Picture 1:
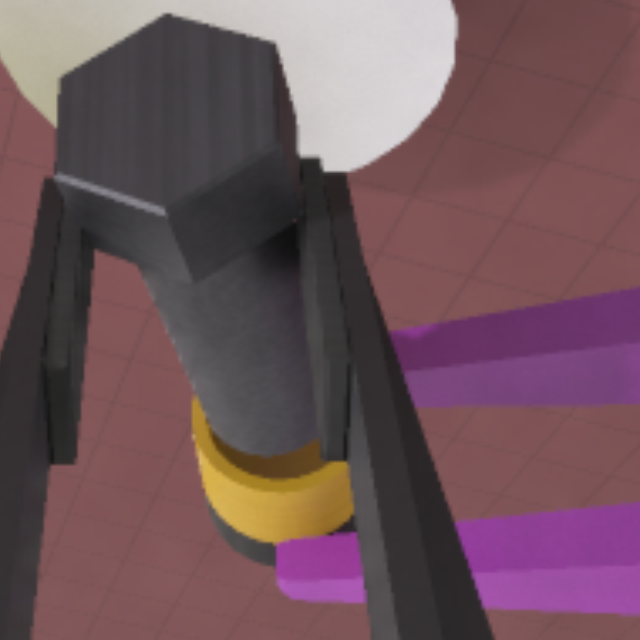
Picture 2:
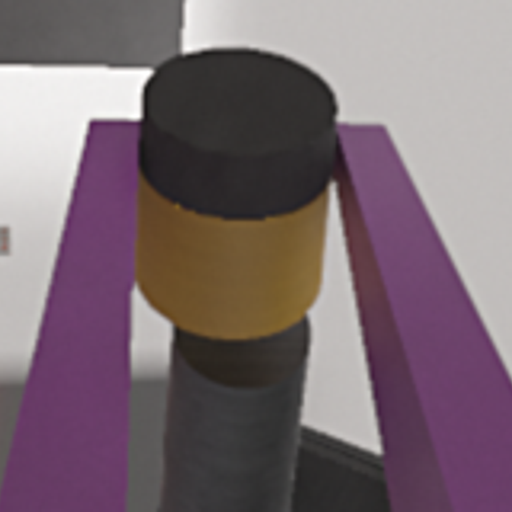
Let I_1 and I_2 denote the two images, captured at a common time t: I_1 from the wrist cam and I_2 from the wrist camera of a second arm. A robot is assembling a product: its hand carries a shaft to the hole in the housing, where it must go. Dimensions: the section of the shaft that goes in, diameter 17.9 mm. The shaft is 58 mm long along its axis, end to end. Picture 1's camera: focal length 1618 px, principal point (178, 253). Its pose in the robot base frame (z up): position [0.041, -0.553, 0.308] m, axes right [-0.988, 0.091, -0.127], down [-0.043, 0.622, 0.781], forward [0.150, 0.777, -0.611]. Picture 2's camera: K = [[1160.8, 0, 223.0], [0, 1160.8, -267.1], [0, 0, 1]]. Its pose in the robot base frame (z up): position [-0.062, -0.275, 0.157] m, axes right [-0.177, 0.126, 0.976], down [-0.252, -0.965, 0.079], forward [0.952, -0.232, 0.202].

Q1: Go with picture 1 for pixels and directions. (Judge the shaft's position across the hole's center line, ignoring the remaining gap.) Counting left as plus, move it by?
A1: -0.8 mm

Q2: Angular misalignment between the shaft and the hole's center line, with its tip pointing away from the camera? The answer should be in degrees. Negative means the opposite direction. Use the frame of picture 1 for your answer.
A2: -0.6

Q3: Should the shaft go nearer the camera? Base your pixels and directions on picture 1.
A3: No

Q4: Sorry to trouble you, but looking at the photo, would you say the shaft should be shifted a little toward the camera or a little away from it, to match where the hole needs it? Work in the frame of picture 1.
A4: away
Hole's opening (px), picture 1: (280, 411)
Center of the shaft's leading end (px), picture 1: (272, 392)
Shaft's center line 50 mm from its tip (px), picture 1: (182, 153)
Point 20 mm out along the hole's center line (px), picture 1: (273, 331)
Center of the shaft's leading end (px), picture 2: (241, 326)
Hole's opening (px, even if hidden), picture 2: (227, 267)
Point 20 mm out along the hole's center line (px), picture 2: (218, 400)
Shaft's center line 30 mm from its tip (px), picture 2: (225, 488)
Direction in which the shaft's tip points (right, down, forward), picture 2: [0.07, -0.93, -0.37]
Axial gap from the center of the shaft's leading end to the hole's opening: 9.3 mm
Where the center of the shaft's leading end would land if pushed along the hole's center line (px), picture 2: (246, 263)
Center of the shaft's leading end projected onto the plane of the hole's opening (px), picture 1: (276, 427)

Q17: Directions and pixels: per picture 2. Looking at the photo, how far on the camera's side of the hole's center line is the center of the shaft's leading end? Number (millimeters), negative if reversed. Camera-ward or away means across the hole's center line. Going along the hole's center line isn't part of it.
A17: -1.0

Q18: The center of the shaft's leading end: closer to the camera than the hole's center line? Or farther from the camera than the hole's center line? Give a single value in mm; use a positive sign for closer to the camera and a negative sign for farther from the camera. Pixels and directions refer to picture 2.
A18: -1.0
